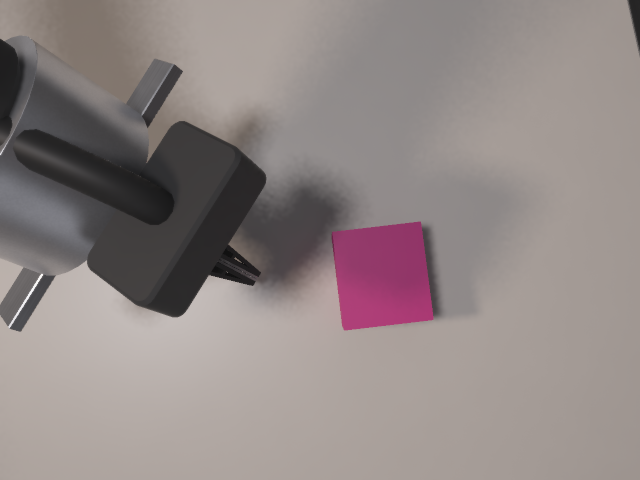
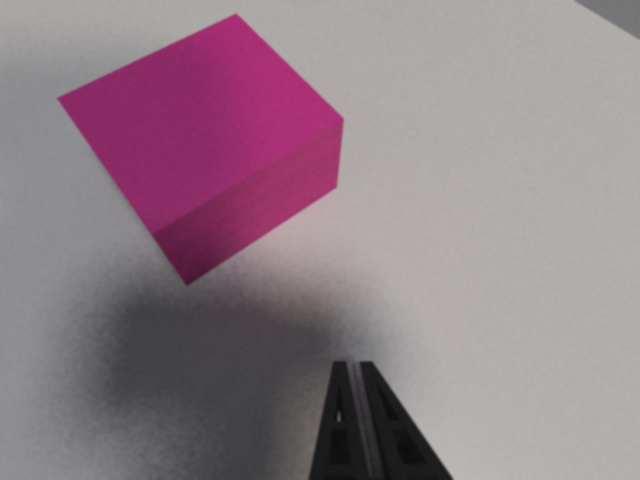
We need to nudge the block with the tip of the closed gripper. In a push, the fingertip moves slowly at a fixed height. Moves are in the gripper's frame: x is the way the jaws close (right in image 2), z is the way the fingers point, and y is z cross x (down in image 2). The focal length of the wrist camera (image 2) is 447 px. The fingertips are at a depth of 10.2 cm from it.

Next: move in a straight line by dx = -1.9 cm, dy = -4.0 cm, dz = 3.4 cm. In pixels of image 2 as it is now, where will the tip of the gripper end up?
(278, 176)

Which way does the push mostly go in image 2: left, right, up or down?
up

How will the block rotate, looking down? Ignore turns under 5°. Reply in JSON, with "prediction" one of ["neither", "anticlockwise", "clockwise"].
{"prediction": "anticlockwise"}
